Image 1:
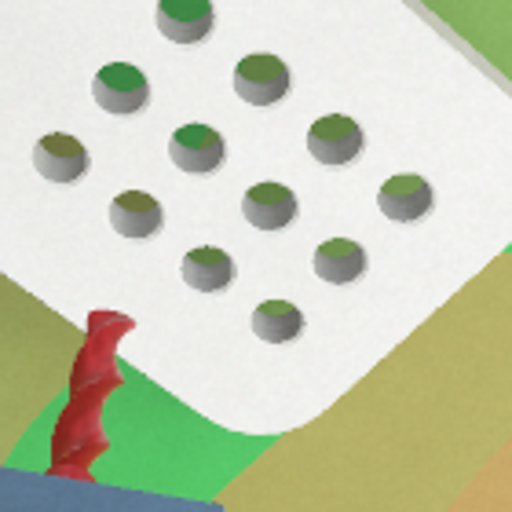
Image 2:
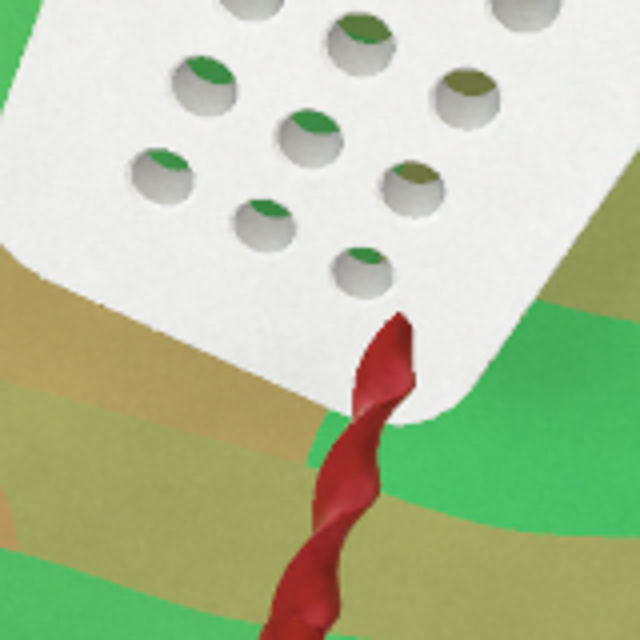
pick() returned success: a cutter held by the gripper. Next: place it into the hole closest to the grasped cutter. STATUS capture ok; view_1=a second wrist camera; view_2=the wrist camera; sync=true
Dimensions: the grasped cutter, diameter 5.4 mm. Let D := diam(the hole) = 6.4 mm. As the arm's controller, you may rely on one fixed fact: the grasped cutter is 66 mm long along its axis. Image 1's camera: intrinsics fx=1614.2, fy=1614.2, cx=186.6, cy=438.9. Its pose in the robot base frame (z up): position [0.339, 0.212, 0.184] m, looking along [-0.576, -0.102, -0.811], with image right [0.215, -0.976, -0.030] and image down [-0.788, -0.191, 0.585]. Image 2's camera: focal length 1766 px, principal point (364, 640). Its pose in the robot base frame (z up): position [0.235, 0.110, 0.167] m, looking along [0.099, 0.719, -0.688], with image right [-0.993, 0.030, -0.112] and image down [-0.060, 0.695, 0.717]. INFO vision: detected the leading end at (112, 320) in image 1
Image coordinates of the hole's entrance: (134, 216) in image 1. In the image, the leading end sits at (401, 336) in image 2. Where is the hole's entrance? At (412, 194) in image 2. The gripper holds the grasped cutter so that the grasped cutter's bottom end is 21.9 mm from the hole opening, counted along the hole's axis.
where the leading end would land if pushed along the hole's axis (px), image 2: (422, 202)
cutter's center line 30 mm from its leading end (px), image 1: (77, 455)
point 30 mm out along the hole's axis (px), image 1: (117, 356)
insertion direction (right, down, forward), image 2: [0.11, -0.72, 0.69]
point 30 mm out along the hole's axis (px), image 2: (380, 383)

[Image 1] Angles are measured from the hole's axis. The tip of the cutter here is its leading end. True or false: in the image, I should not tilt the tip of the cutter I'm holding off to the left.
False

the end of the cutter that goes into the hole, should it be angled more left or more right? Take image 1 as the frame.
left
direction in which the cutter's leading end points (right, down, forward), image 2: [0.24, -0.75, 0.62]

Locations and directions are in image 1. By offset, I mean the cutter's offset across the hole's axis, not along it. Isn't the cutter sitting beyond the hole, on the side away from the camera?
Yes

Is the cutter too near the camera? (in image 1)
No
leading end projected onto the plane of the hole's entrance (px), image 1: (124, 222)

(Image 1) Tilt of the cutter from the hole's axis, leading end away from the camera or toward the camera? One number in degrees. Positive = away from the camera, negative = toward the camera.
8

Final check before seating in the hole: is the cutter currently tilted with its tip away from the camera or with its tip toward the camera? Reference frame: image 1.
It is tilted with its tip 8° away from the camera.
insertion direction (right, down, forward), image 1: [0.03, -0.58, 0.81]
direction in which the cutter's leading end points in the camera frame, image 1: [0.06, -0.47, 0.88]
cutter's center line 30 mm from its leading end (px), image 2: (315, 579)
